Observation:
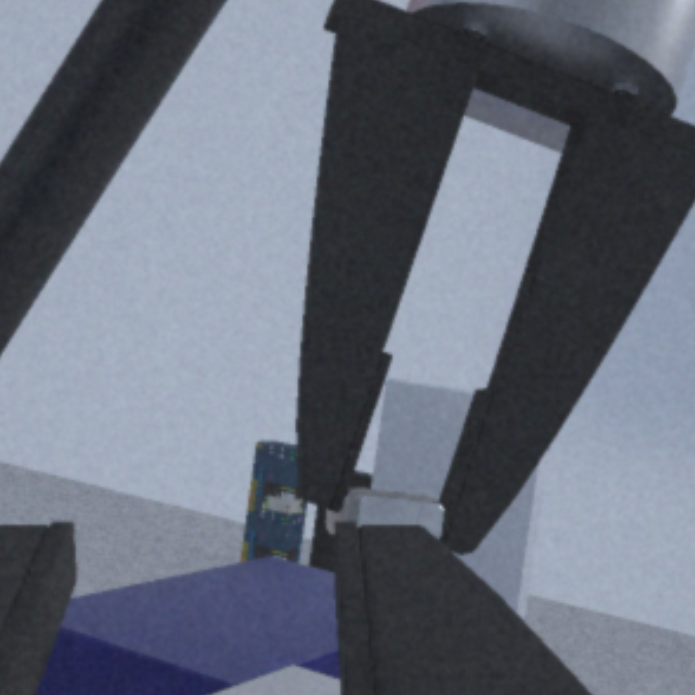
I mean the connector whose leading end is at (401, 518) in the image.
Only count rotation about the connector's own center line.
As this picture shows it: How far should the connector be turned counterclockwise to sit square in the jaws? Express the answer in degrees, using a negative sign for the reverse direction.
-12
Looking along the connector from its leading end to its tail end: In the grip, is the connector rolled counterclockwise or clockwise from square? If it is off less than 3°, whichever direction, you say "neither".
counterclockwise
